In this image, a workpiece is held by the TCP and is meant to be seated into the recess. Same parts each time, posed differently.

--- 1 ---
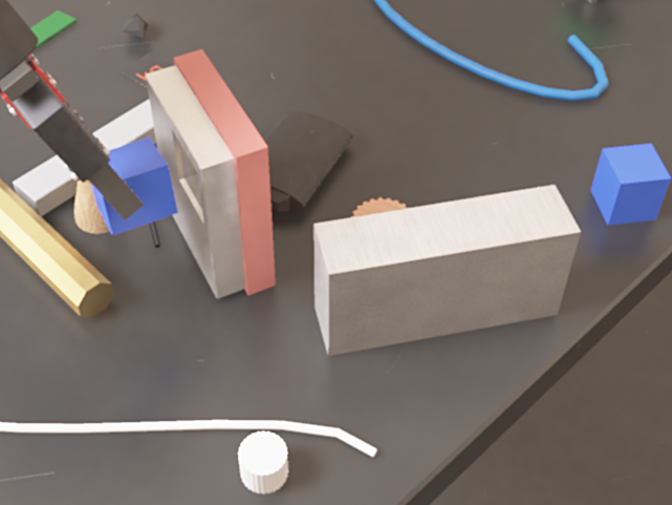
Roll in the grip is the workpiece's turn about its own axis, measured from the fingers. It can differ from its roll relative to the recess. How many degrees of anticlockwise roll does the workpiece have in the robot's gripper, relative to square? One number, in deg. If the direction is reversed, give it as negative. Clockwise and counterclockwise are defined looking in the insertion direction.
-13
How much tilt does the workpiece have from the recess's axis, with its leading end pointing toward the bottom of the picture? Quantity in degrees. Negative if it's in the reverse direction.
0
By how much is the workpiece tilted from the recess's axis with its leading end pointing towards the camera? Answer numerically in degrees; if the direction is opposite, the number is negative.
0
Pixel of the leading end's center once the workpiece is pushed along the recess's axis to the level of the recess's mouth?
[187, 167]
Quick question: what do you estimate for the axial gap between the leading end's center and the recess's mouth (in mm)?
11.6

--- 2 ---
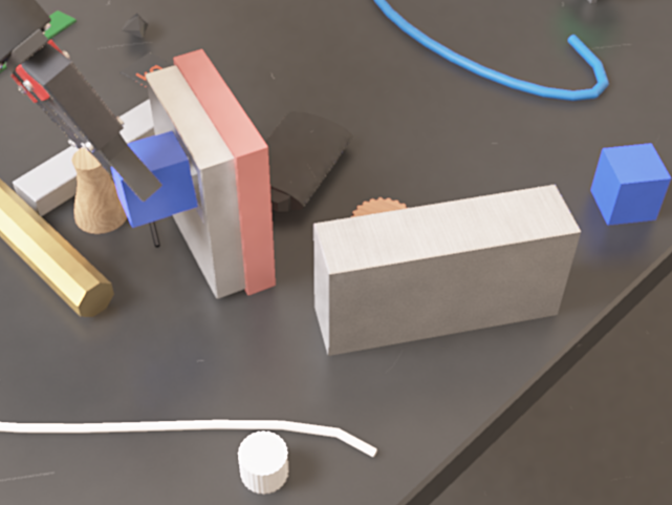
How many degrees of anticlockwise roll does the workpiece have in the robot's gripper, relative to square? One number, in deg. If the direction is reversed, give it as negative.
-29
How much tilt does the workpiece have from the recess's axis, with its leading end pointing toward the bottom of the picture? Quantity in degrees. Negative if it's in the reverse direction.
1
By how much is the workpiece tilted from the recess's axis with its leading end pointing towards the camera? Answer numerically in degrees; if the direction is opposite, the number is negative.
3
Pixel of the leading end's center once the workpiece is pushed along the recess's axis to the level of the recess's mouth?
[186, 167]
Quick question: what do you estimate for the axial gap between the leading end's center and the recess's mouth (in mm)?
1.0

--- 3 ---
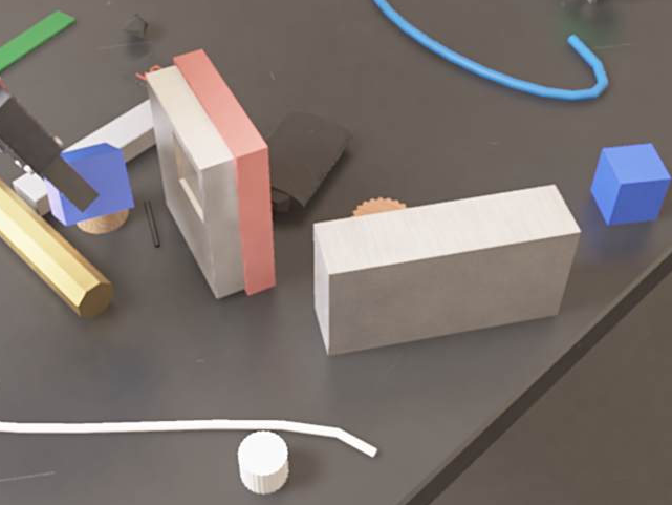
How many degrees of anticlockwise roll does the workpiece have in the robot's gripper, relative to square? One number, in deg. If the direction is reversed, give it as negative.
3
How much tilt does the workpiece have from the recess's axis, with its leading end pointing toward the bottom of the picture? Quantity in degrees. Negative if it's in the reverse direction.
3
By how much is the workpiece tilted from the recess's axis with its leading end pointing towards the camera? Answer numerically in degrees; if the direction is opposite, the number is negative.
-6
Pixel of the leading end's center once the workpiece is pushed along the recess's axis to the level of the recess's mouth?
[180, 153]
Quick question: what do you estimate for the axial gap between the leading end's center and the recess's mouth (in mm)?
30.3

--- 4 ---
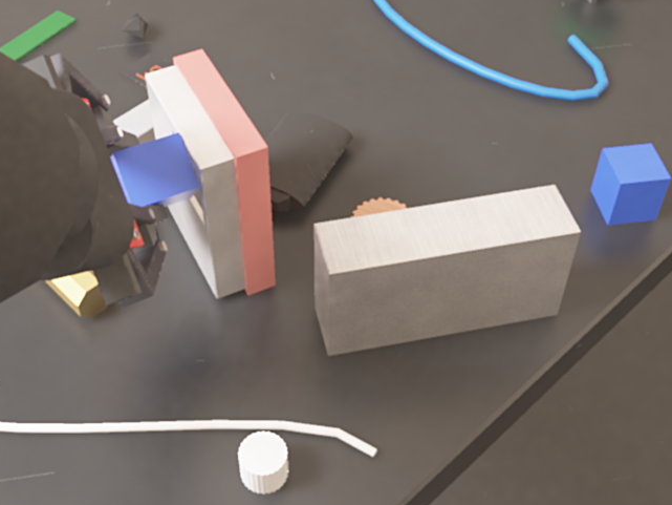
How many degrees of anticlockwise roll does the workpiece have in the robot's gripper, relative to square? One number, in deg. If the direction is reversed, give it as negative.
2
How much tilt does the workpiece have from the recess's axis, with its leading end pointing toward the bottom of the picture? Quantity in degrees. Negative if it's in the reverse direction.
0
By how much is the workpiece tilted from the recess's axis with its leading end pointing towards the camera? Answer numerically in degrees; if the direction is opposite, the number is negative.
0
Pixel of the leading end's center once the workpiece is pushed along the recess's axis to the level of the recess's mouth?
[186, 165]
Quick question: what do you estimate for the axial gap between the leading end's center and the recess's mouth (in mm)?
0.3

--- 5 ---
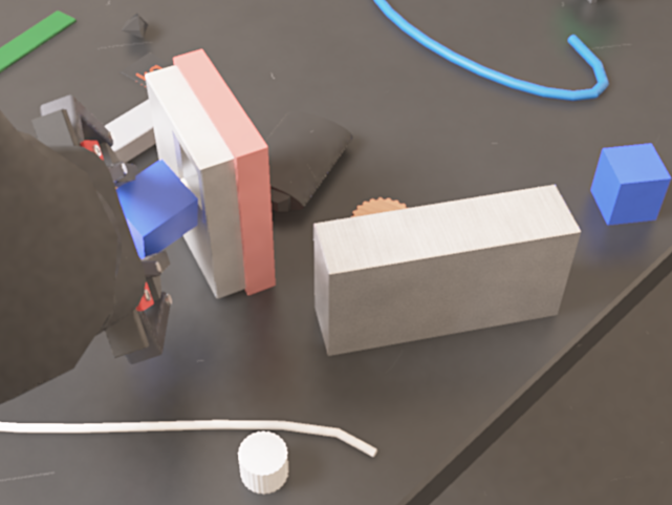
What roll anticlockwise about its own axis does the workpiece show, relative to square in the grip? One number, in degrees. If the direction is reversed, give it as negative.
27
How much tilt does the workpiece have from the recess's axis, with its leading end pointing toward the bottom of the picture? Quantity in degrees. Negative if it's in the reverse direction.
-15
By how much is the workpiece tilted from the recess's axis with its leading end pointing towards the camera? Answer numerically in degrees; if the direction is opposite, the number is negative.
-8
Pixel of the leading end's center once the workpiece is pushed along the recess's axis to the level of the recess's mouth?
[189, 189]
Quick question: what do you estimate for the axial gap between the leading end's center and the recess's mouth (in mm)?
5.0

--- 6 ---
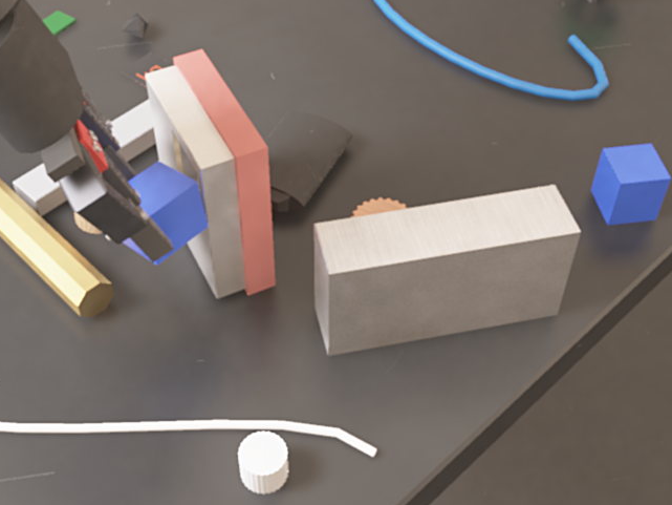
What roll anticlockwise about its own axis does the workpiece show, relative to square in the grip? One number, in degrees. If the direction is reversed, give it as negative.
-1
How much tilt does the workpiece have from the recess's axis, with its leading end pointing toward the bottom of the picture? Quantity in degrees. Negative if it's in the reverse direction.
-15
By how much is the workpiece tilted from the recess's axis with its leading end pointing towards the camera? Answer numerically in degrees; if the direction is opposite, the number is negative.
-15
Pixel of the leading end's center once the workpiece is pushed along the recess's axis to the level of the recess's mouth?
[195, 189]
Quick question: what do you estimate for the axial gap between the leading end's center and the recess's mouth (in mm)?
5.8

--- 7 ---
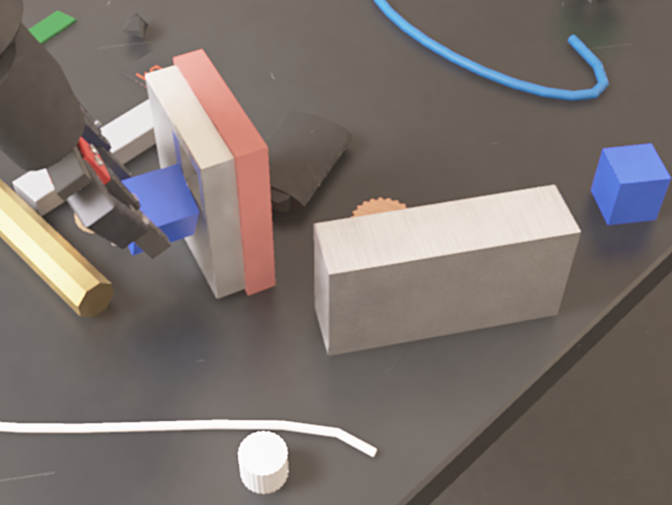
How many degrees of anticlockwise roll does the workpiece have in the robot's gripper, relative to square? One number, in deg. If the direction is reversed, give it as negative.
-26
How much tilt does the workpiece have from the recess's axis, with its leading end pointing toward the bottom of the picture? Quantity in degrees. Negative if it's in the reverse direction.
1
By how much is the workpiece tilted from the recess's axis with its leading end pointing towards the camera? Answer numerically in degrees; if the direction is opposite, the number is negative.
-3
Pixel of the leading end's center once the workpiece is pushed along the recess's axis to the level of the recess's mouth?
[191, 198]
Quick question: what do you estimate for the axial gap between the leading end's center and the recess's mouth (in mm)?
2.7

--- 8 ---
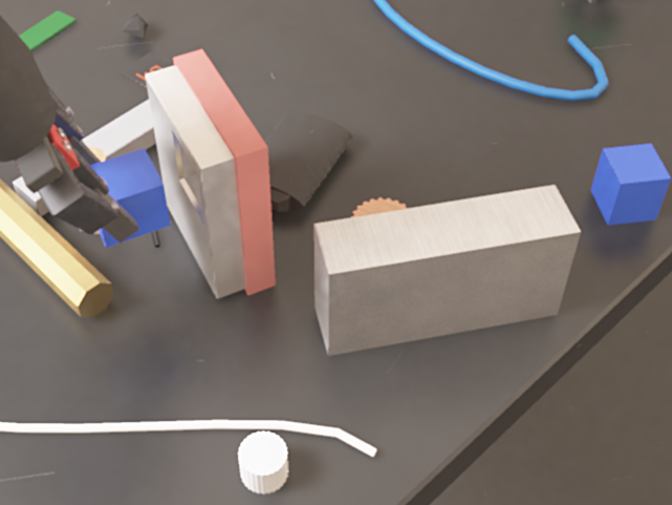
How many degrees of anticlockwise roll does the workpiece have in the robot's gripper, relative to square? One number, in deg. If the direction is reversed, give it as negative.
0
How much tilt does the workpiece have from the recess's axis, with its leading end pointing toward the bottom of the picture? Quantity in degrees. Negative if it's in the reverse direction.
0
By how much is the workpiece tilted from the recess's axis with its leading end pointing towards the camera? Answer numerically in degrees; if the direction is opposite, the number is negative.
0
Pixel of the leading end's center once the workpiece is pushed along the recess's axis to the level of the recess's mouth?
[187, 176]
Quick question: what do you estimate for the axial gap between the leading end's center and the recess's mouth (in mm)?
15.3
